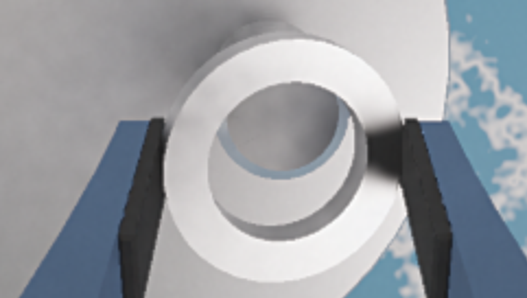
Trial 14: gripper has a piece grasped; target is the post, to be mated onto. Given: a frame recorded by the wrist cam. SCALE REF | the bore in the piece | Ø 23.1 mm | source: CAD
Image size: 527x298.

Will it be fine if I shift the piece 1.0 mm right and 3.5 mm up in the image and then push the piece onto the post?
No. Tilt the piece's rear end 10° left and 5° up in the image, pivoting on its leading end. Then make that move, and push it straight on.
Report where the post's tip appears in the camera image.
(283,114)
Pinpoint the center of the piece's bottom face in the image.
(279,149)
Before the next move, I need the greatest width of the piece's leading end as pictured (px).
243 px
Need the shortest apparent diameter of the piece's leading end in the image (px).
219 px
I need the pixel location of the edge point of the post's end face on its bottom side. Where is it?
(283,170)
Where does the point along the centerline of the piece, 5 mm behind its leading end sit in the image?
(288,161)
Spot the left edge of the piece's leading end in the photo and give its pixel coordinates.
(159,160)
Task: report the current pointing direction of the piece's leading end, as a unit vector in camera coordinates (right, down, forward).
[-0.26, -0.12, 0.96]
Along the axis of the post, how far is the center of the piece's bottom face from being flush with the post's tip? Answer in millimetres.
Unclear when looking along the axis: roughly 3 to 17 mm. A look from the side would help.
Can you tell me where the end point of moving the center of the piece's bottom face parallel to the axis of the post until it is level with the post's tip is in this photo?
(276,137)
